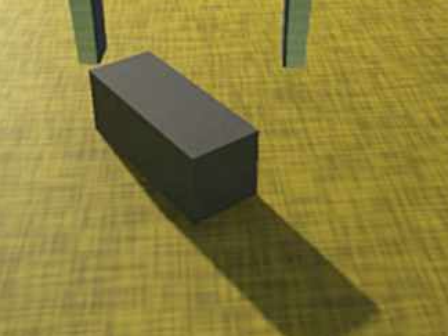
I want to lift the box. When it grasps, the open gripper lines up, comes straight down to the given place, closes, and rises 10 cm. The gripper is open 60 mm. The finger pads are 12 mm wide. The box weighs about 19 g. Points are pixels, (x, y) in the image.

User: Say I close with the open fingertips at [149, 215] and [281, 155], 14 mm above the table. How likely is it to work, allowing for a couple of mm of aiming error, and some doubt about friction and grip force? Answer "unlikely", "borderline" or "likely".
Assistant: likely
